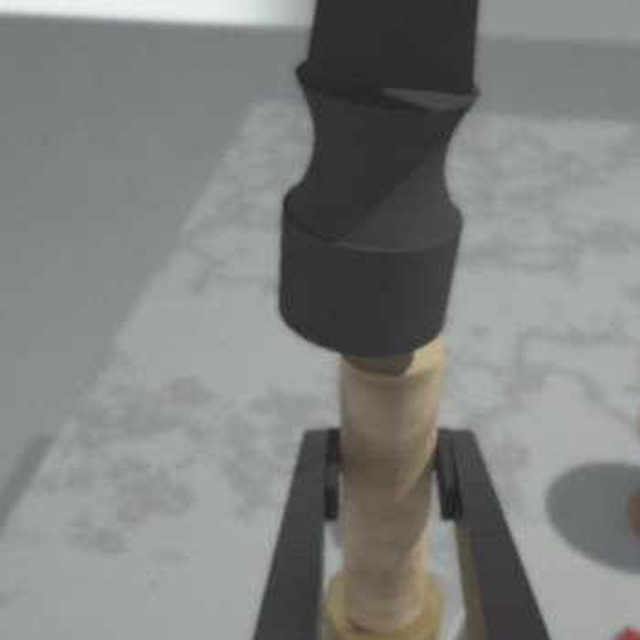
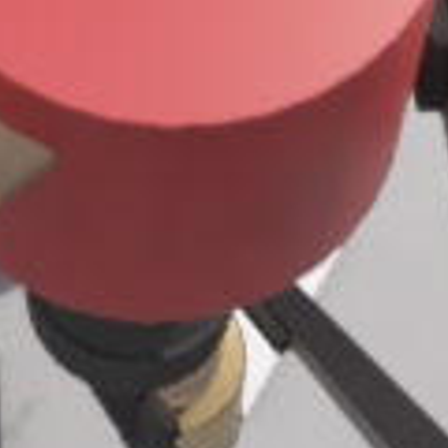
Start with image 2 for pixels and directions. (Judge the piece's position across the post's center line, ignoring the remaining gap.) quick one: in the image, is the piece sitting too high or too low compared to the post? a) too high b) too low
b

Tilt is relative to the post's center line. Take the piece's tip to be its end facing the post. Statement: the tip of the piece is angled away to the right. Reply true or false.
false

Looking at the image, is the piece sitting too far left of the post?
Yes

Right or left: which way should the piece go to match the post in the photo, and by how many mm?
Right, 2.9 mm

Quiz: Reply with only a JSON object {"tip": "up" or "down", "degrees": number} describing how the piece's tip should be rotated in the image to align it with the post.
{"tip": "up", "degrees": 3}

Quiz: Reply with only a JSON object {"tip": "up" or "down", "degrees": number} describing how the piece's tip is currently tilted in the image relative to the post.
{"tip": "down", "degrees": 3}

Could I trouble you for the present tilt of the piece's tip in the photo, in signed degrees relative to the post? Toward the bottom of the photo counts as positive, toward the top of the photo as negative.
+3°
